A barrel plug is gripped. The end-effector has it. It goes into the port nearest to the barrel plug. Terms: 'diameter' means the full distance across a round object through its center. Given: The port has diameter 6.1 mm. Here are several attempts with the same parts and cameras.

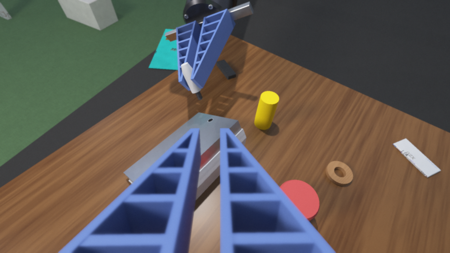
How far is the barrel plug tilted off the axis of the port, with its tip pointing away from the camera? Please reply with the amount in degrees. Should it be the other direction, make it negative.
0
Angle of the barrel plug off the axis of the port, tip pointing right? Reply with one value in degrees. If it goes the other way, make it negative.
0
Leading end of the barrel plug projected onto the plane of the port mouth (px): (210, 120)

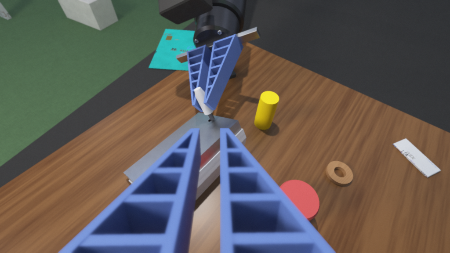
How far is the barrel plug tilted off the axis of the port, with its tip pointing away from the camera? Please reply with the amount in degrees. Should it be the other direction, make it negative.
-1
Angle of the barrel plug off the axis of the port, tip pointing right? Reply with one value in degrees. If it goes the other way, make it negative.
2
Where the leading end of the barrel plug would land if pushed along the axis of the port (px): (213, 120)

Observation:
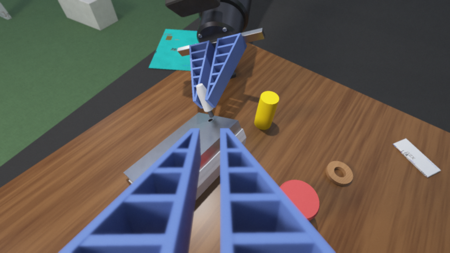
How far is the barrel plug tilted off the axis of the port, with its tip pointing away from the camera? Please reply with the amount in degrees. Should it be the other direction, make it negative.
2
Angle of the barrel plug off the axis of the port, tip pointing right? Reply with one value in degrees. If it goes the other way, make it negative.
-2
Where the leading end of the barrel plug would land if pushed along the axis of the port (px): (212, 118)

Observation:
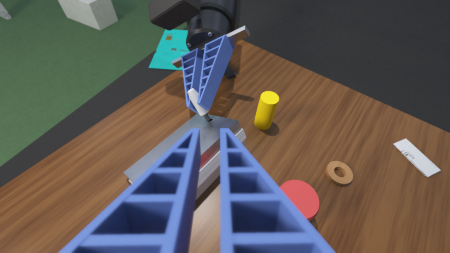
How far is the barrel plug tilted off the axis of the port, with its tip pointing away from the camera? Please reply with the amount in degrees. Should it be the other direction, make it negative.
-4
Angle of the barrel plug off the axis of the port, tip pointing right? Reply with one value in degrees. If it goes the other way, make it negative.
5
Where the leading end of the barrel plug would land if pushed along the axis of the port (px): (208, 120)

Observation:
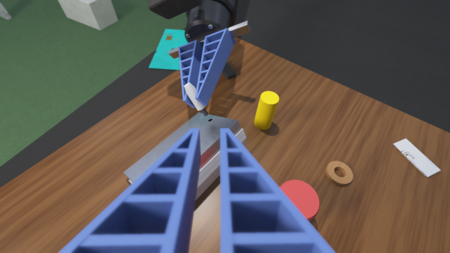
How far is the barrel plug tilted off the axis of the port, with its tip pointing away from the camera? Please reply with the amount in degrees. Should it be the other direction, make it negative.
-6
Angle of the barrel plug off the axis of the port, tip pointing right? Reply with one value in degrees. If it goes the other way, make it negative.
7
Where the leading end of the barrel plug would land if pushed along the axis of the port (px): (209, 120)

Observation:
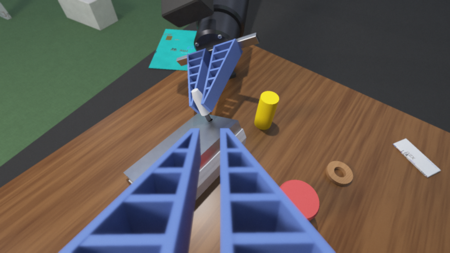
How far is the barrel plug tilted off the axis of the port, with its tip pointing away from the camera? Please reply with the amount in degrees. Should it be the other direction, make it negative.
4
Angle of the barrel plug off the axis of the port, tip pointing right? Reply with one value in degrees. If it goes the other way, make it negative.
1
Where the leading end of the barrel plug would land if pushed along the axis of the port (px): (209, 120)
